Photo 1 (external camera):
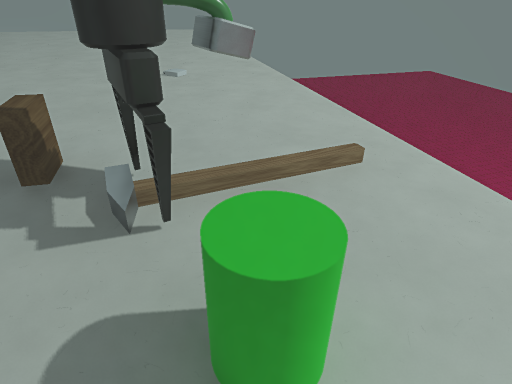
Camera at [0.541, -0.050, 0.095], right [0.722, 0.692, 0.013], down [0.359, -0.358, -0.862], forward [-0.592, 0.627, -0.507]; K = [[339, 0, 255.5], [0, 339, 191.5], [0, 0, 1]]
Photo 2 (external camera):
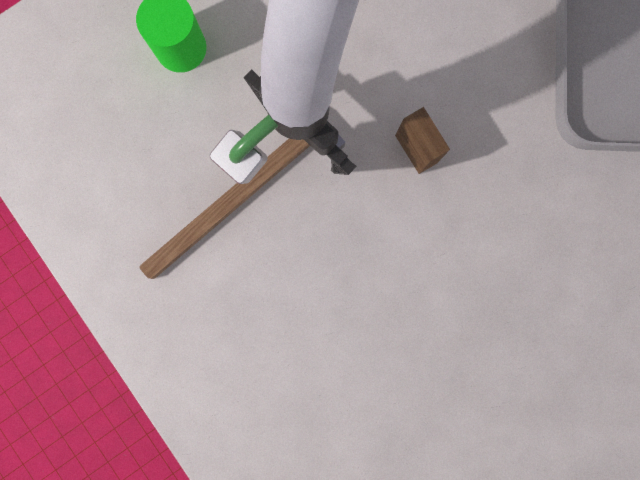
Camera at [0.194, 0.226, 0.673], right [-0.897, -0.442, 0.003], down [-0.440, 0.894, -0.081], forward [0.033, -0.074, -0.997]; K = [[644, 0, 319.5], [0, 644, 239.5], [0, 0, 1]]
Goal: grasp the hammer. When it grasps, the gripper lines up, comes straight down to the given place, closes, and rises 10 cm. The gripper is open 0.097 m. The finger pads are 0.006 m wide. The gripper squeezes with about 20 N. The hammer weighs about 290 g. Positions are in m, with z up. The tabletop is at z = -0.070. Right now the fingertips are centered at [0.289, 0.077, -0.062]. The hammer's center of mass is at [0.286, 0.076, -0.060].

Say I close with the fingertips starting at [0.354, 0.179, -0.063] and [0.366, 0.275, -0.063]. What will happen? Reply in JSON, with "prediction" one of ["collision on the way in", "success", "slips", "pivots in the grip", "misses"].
{"prediction": "collision on the way in"}
